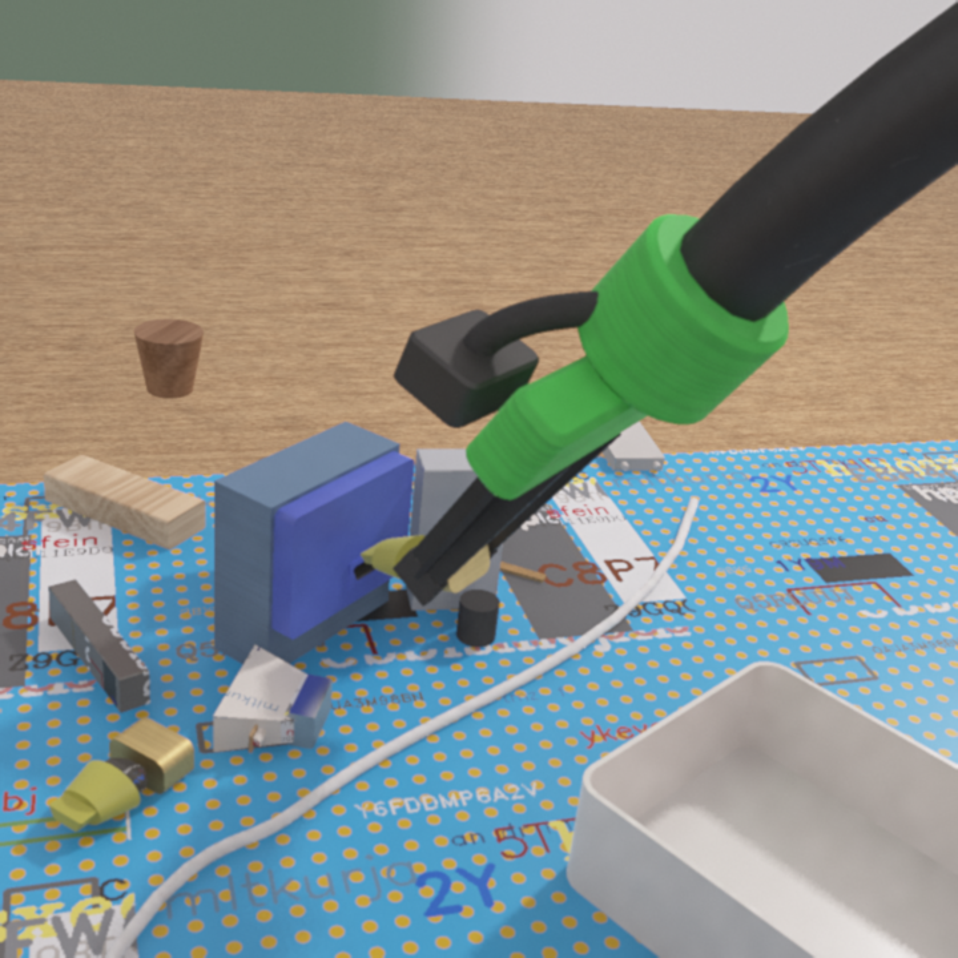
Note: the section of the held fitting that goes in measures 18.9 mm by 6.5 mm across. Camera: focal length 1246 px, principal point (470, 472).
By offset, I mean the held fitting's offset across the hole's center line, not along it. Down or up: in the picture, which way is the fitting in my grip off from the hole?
up
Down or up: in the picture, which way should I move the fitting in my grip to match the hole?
down
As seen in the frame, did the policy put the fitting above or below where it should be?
Above
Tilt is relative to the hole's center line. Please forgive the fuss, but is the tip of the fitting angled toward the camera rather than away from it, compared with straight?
No
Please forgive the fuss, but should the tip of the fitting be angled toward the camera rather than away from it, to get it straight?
Yes
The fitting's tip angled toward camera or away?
away
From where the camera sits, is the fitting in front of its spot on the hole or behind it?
in front
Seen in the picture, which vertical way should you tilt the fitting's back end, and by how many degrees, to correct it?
Down, 14°
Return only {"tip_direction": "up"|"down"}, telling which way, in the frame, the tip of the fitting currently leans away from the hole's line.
{"tip_direction": "down"}
